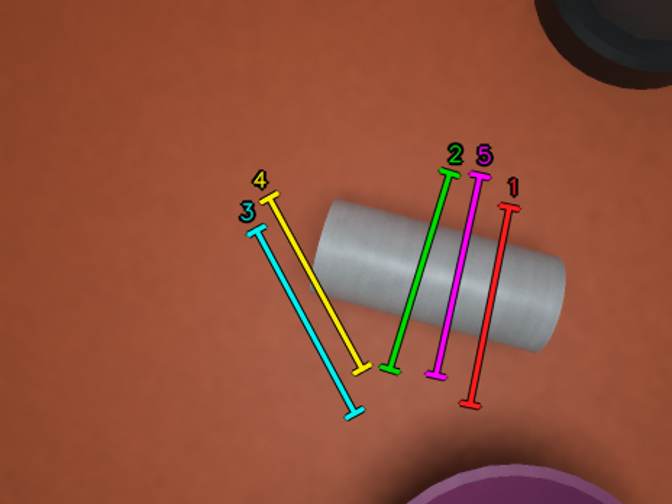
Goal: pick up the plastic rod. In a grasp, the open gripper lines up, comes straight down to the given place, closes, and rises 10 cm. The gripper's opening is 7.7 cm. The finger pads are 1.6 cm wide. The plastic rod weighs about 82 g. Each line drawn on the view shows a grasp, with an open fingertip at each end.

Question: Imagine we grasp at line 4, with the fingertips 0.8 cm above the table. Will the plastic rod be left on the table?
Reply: Yes.
